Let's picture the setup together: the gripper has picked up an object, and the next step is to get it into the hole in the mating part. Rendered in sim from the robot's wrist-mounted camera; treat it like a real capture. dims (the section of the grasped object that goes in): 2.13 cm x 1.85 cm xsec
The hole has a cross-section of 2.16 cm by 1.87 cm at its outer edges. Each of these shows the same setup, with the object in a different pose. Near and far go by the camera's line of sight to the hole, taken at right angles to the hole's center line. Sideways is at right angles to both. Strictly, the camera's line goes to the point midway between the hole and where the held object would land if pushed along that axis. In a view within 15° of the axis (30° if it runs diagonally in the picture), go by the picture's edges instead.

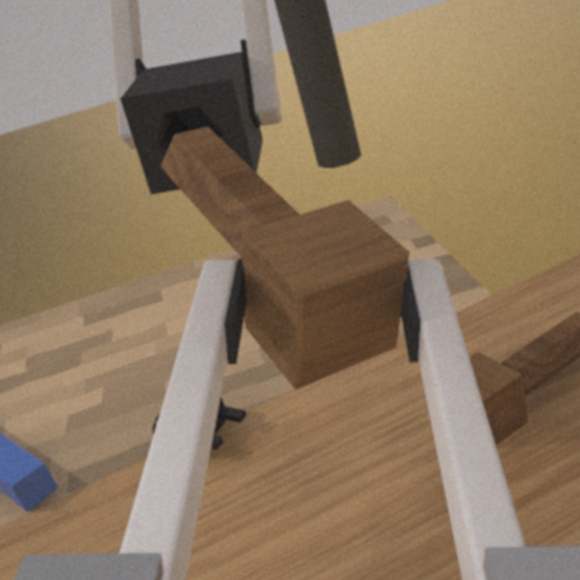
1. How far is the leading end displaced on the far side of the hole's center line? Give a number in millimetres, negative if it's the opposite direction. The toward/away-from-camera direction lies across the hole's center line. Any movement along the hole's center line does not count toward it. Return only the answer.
-3.5
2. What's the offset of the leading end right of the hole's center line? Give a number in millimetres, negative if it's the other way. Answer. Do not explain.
2.7
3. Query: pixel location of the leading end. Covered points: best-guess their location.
[192, 156]
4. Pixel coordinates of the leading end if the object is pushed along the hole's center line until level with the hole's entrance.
[201, 133]

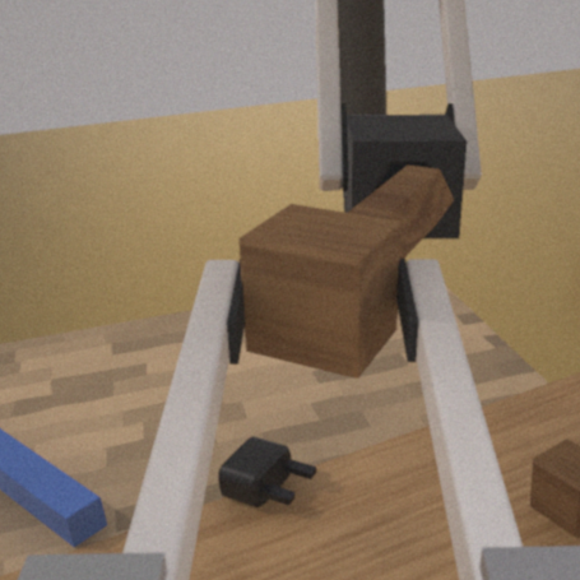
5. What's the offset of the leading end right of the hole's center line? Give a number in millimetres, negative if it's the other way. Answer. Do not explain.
4.4
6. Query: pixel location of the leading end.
[423, 194]
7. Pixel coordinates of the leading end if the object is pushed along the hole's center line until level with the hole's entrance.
[420, 188]

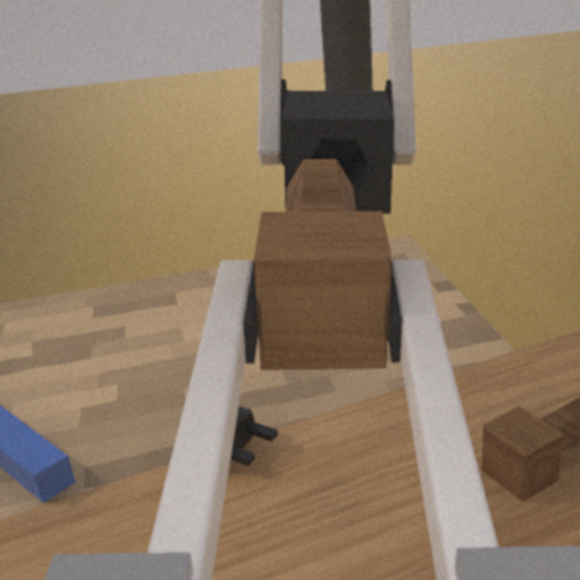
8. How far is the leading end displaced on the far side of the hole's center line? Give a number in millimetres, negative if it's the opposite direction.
2.1
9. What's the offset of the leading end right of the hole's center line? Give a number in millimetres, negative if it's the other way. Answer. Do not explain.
-6.4
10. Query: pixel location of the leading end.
[320, 185]
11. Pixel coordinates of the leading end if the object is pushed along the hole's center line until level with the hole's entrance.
[320, 174]
